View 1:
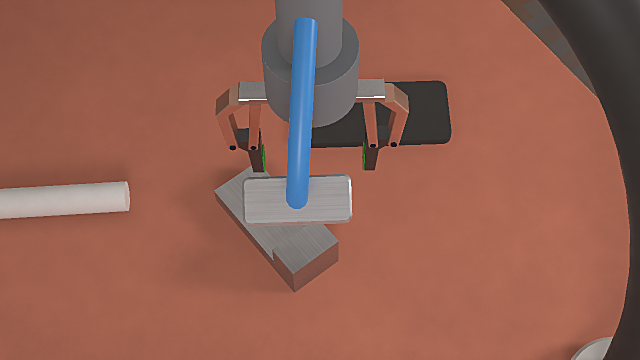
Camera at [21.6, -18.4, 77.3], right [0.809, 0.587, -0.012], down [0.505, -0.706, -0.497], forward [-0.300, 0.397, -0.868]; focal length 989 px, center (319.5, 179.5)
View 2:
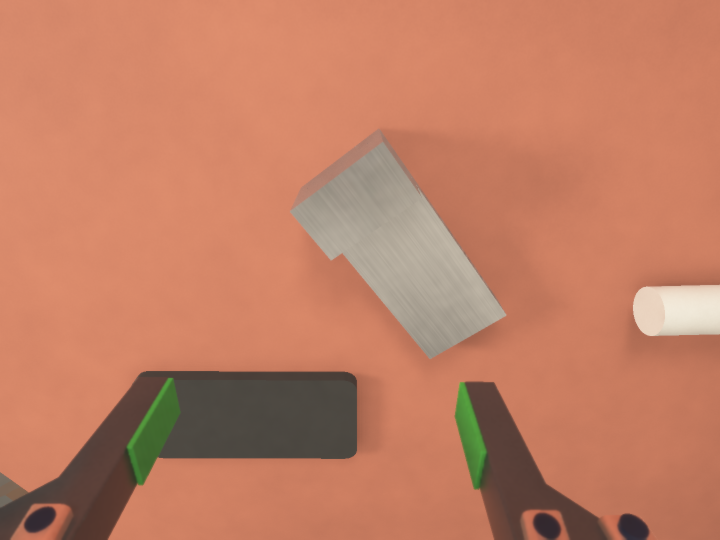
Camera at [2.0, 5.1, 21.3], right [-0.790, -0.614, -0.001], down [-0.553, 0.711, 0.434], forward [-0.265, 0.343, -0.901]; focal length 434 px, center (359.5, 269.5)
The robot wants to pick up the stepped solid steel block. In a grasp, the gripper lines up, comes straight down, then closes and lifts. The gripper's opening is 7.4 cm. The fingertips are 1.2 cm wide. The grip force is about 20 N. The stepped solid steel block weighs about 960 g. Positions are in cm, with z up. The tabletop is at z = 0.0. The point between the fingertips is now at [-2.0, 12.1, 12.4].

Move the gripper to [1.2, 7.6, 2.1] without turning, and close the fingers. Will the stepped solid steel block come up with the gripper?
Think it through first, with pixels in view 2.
Open fingertips: [252, 125] and [427, 128]
Their height above the table: 2.1 cm
Way in: clear.
The fingers overlap it by 1.7 cm from their tips.
They only catch its edge, so the first finger pushes it aside.
Answer: No
